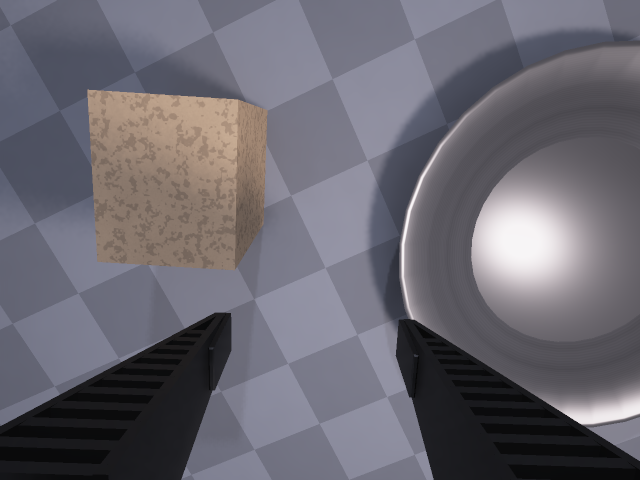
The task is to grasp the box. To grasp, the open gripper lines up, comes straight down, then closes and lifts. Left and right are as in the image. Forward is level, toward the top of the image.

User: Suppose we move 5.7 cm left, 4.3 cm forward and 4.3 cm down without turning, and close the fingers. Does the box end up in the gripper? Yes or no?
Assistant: Yes

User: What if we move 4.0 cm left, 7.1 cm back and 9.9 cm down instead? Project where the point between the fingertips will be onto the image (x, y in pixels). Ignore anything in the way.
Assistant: (253, 368)

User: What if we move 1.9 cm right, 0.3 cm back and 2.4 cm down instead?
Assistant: (359, 316)

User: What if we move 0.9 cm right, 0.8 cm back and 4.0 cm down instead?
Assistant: (334, 312)

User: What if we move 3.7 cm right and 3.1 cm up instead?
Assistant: (434, 380)
